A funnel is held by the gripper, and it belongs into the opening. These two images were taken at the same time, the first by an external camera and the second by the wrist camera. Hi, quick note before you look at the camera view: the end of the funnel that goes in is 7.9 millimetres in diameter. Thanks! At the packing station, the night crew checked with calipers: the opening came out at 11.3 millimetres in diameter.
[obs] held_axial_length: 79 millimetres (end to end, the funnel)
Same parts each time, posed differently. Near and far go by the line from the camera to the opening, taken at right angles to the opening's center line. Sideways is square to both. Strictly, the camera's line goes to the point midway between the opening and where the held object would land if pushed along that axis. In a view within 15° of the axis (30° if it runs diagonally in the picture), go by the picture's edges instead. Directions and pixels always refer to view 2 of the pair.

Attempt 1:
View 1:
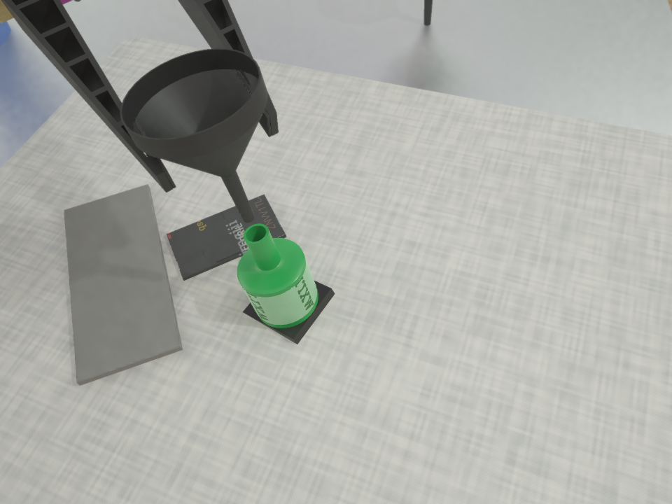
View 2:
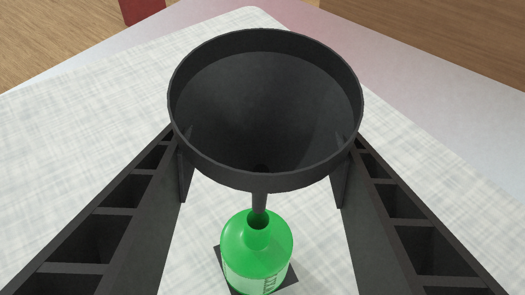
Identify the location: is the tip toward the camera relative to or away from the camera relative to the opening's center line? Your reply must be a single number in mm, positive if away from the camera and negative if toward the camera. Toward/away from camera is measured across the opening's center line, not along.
0
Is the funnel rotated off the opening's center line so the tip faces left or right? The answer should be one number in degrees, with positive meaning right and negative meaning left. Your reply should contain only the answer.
0
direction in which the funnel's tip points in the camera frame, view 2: [-0.04, 0.57, 0.82]

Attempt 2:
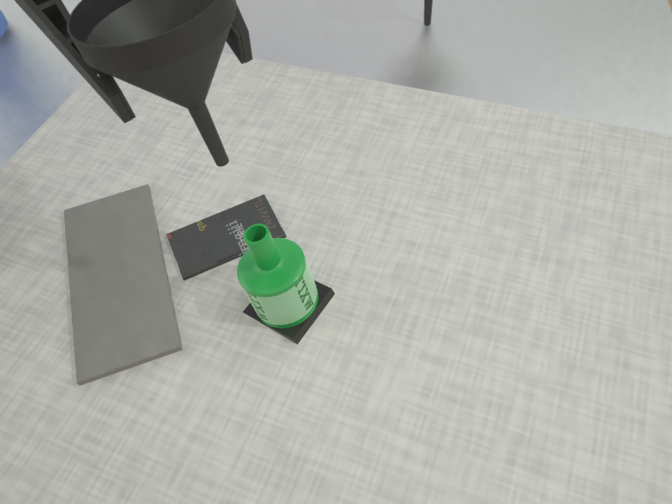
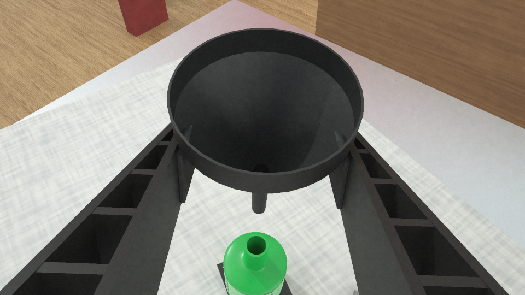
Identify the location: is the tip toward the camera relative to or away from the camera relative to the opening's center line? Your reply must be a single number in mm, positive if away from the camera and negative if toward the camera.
-2
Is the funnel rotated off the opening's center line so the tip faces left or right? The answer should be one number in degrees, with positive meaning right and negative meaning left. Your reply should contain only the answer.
0
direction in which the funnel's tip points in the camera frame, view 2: [-0.04, 0.57, 0.82]

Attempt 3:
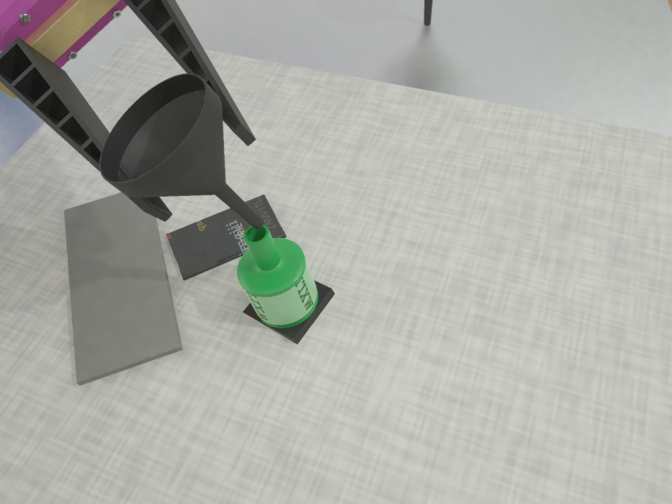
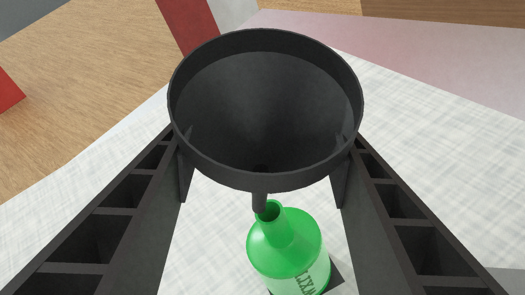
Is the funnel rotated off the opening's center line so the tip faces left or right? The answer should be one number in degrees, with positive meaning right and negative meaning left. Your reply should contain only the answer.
-14
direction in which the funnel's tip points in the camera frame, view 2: [-0.04, 0.57, 0.82]

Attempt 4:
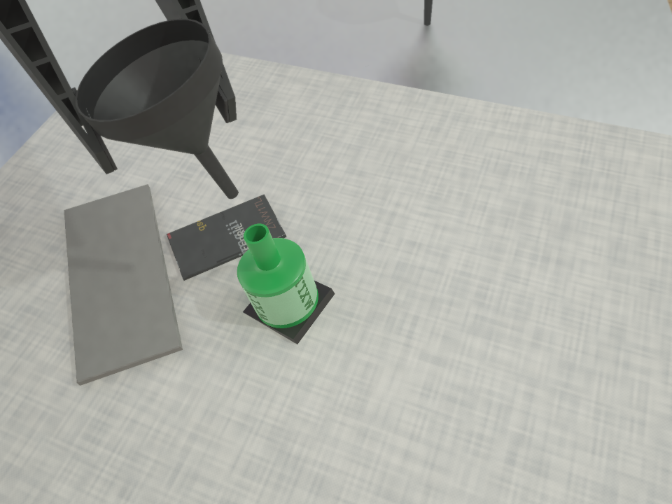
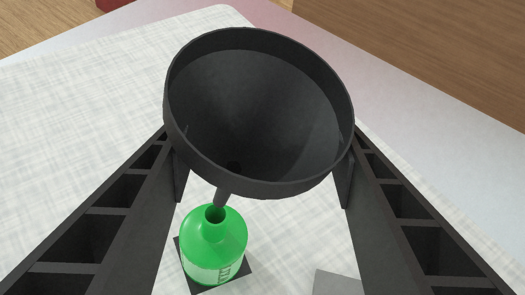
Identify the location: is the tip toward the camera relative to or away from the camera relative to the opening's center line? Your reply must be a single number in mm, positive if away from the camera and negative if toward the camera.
-6
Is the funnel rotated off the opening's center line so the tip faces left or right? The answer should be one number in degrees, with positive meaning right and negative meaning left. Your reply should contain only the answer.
-8
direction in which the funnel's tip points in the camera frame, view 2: [-0.26, 0.52, 0.81]

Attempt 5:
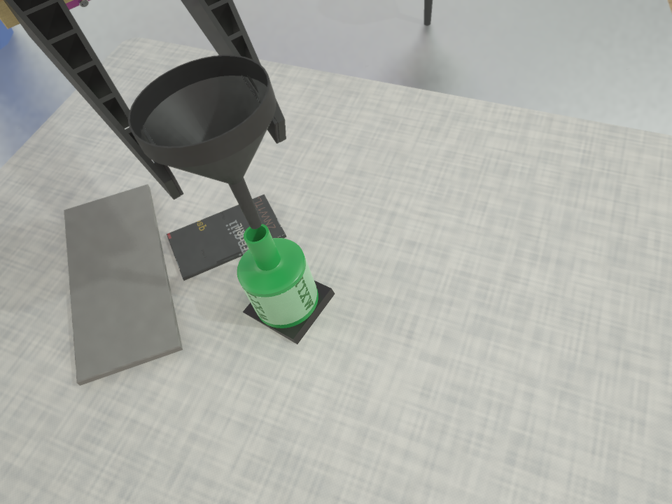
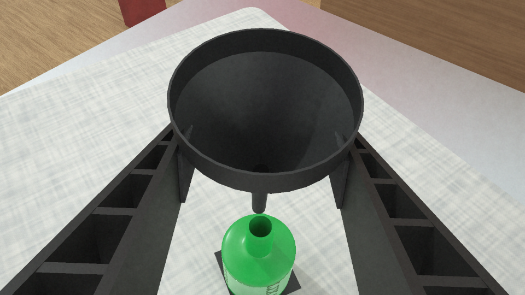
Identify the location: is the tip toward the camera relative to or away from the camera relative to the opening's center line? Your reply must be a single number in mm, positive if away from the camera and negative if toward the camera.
5
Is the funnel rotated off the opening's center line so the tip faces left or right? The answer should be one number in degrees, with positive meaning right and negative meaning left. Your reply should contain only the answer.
0
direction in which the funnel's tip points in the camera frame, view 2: [-0.04, 0.57, 0.82]

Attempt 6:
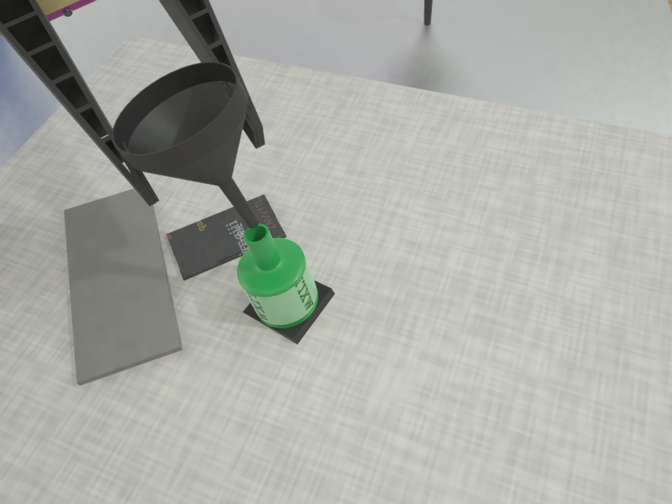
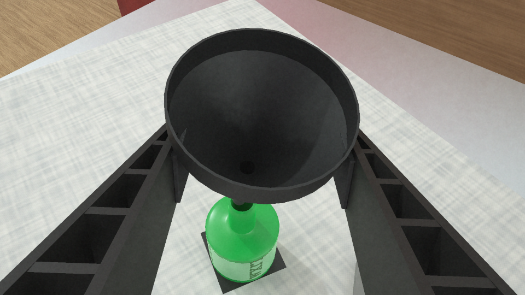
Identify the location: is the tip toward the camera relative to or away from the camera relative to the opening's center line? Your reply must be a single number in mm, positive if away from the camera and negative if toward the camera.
-2
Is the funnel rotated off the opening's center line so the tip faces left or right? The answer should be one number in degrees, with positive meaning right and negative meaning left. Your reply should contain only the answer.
-6
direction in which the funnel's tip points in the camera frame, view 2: [-0.15, 0.49, 0.86]
